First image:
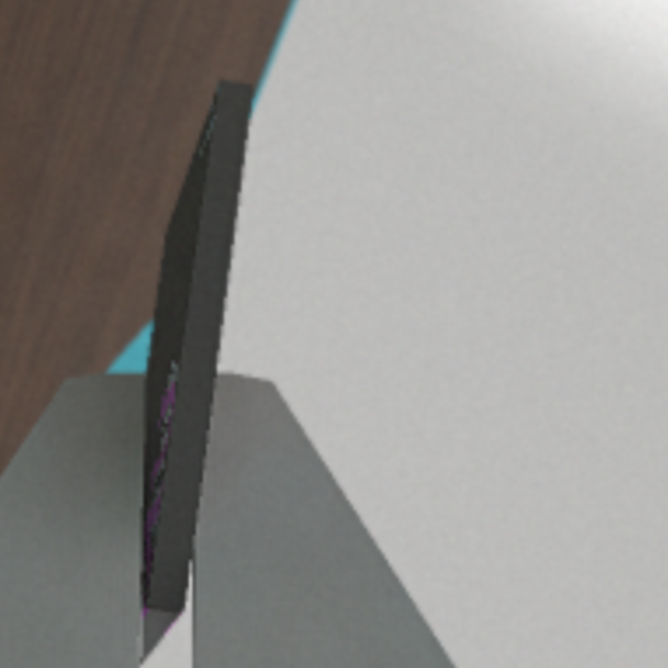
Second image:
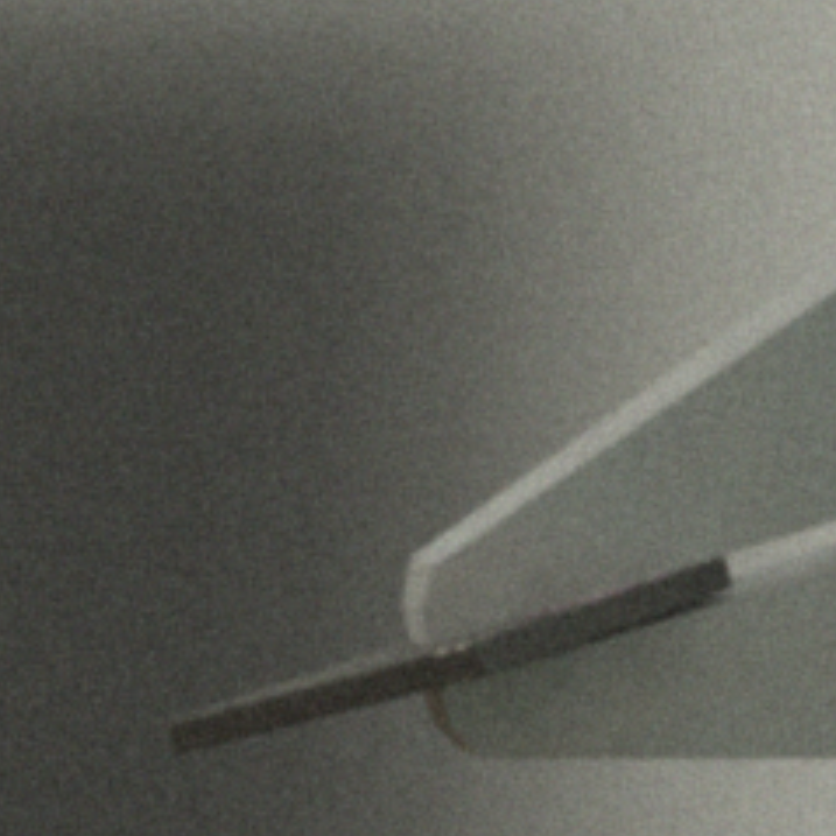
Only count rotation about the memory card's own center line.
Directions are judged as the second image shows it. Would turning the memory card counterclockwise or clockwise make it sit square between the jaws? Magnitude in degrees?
8 degrees clockwise
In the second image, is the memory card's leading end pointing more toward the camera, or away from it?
Toward
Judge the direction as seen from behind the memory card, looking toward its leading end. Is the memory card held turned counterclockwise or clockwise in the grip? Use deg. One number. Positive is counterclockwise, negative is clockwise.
-8
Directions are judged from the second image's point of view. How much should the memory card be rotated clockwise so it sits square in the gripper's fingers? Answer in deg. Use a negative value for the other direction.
+8
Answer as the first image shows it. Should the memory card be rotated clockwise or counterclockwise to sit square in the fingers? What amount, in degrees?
8 degrees counterclockwise
